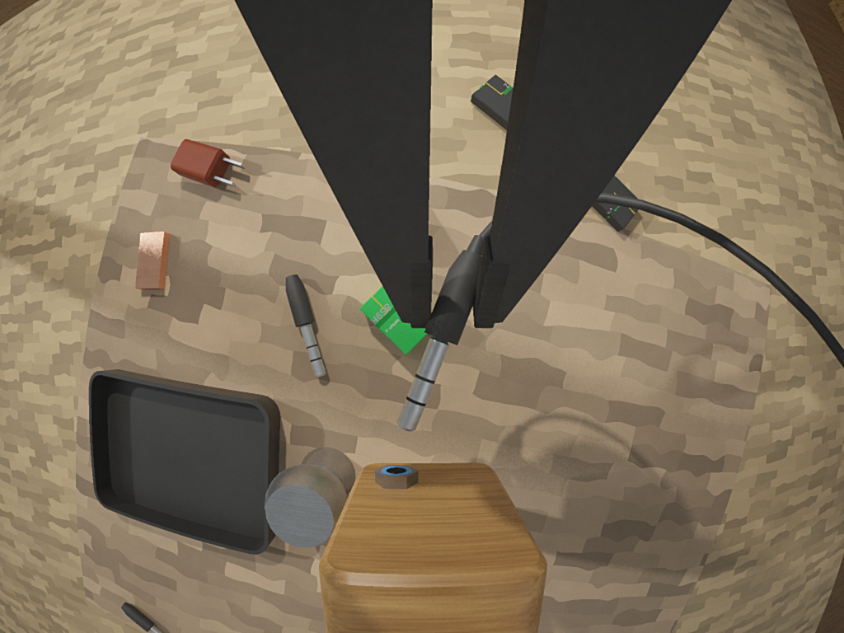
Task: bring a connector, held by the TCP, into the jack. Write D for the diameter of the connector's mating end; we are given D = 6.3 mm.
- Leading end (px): (405, 428)
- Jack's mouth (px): (396, 470)
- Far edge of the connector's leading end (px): (405, 426)
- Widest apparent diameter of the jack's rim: 21 px
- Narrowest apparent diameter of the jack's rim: 6 px
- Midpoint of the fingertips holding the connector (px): (451, 316)
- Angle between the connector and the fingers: 62.7°
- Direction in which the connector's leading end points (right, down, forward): [-0.37, 0.93, -0.03]
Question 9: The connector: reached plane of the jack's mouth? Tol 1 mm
No
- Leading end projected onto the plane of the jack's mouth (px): (405, 476)
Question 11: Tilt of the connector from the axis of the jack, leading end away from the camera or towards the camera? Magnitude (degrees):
Away, 2.4°
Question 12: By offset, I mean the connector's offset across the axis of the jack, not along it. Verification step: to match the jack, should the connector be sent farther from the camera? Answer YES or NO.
YES
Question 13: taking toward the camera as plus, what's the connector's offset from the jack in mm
+6.3 mm
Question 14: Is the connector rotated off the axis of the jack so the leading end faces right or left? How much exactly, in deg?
Left, 21.3°
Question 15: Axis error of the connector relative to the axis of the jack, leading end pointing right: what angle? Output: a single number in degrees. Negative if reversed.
-21.3
